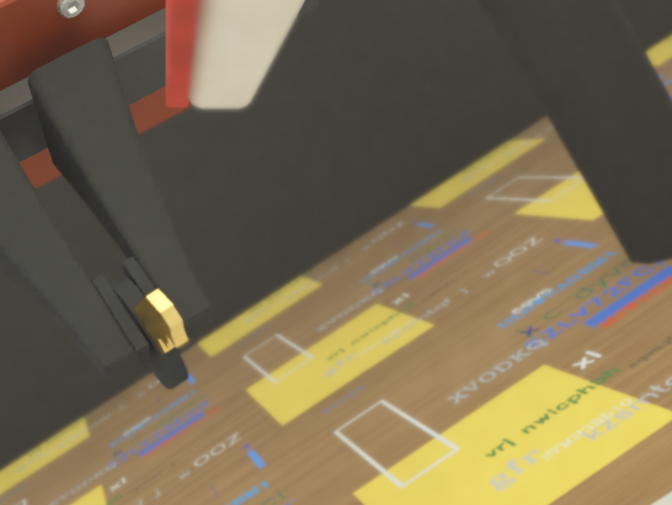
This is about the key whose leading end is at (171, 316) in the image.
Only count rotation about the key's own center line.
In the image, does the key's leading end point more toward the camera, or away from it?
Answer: Toward
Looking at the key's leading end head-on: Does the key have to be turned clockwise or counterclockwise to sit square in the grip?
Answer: Clockwise
